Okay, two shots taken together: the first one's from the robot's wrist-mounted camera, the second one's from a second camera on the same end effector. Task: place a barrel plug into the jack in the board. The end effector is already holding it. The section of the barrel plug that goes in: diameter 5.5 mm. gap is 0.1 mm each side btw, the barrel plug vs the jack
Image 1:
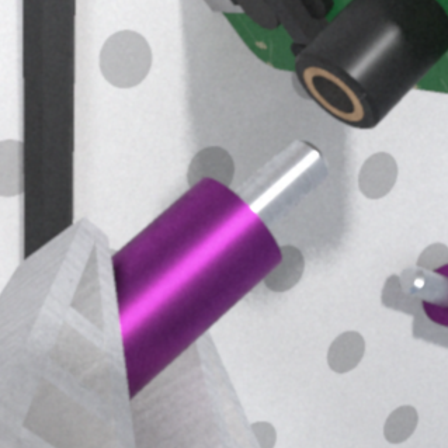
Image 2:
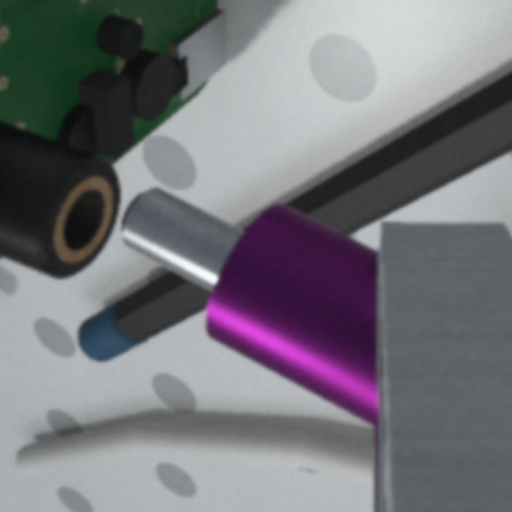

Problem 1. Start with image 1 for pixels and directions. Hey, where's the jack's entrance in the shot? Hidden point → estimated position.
[333, 94]
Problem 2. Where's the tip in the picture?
[314, 155]
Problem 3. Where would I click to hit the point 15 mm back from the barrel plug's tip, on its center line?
[211, 246]
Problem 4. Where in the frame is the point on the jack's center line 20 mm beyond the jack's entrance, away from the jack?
[203, 229]
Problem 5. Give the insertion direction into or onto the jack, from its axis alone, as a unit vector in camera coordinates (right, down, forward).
[0.70, -0.72, 0.06]
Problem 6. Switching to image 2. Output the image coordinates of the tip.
[135, 213]
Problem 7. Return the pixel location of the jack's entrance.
[84, 219]
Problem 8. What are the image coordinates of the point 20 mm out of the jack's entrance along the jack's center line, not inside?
[290, 299]
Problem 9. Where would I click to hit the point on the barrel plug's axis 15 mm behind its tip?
[292, 294]
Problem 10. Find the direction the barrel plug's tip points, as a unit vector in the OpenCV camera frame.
[-0.88, -0.43, 0.23]
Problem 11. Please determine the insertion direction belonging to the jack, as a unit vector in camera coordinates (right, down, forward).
[-0.91, -0.32, 0.28]
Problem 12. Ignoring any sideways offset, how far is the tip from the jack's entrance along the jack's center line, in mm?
6 mm
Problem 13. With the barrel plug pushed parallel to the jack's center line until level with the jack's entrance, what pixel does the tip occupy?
[77, 191]
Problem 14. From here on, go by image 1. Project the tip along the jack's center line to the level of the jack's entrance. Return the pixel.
[350, 116]
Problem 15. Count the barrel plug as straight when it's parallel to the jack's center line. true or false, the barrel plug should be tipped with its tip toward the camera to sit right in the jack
true
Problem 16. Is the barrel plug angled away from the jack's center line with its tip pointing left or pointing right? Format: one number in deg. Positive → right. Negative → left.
5
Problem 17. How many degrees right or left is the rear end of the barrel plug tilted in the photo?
5° left.
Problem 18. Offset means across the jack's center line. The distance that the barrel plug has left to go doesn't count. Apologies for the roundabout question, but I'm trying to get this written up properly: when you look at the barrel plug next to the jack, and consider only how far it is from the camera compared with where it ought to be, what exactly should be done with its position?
Move it closer to the camera
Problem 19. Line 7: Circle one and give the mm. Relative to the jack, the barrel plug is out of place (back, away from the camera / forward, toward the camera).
Back, away from the camera, 2 mm
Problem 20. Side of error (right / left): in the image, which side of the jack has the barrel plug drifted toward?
Right
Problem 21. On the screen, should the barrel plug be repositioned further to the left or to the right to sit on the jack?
It should be repositioned further to the left.
